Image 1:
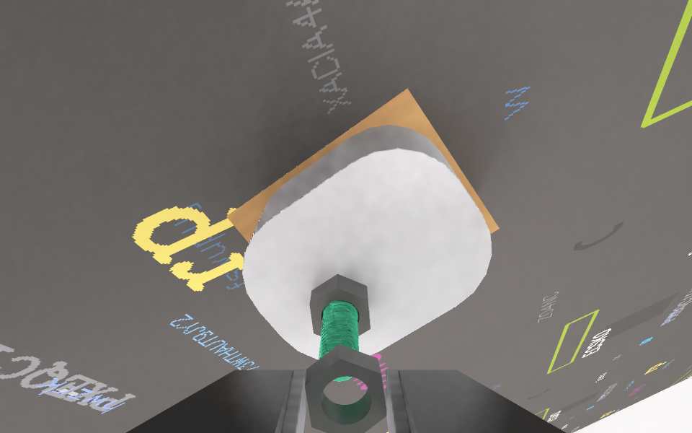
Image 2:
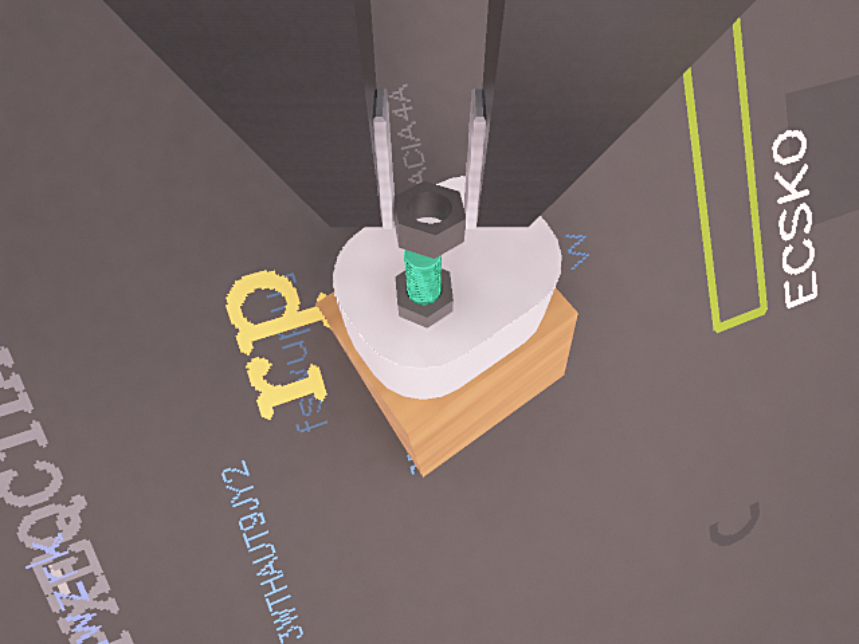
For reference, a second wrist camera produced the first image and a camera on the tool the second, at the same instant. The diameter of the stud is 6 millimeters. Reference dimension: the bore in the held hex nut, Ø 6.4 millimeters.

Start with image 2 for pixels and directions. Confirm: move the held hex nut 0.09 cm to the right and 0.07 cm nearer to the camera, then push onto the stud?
Not yet. That move goes the wrong way. Swing the held hex nut's back end 3° to the left and 13° nearer to the camera, pivoting on its leading end. Shift the held hex nut 0.09 cm to the left and 0.07 cm nearer to the camera. Then push it straight on.
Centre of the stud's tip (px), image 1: (338, 365)
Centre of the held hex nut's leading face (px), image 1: (344, 382)
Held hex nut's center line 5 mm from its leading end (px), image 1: (346, 400)
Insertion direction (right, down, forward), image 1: [0.01, -0.36, 0.93]
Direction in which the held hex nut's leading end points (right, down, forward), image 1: [-0.04, -0.13, 0.99]
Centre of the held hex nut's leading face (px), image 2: (428, 232)
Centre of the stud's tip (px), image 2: (422, 251)
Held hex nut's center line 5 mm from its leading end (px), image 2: (429, 207)
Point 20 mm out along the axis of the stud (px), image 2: (419, 173)
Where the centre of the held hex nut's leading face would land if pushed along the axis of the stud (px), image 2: (428, 247)
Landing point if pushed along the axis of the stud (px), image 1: (345, 361)
